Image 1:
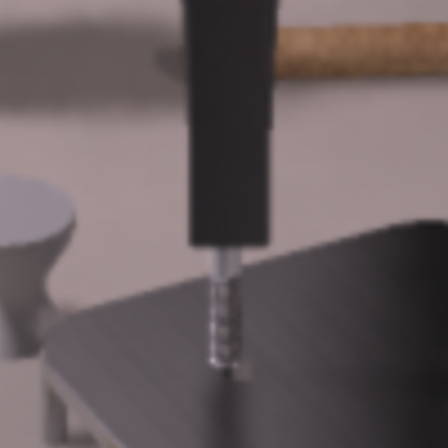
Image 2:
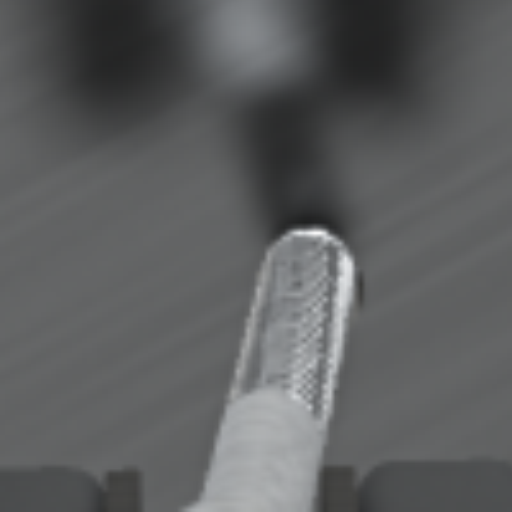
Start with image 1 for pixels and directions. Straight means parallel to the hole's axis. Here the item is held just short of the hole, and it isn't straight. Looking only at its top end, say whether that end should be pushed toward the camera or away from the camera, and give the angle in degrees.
Away from the camera, 7°
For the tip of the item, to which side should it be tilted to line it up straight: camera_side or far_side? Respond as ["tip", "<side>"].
["tip", "camera_side"]
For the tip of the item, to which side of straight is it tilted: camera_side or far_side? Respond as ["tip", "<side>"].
["tip", "far_side"]
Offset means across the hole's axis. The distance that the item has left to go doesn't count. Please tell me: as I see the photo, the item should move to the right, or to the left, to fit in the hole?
To the right
